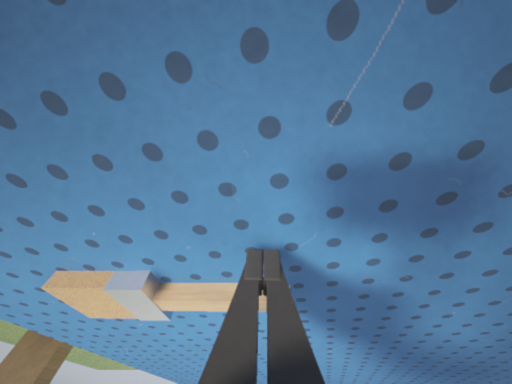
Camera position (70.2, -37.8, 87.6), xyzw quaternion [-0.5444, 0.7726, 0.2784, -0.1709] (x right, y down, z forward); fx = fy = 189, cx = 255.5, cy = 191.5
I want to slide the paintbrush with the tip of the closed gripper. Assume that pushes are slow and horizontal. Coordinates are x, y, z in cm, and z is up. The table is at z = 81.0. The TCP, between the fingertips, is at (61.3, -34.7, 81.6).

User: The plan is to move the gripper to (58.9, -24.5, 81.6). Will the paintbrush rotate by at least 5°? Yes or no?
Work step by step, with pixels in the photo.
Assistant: The push goes from (263, 258) to (146, 297).
In the photo, it goes mostly left.
The center of mass is at (154, 297).
The push's line passes through the center of mass.
Pushing left, through the center of mass, slides it with almost no turn.
Answer: No

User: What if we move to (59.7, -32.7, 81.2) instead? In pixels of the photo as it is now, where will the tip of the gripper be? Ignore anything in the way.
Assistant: (242, 271)

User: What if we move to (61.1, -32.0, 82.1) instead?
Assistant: (220, 275)

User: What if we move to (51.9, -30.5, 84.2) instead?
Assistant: (251, 362)
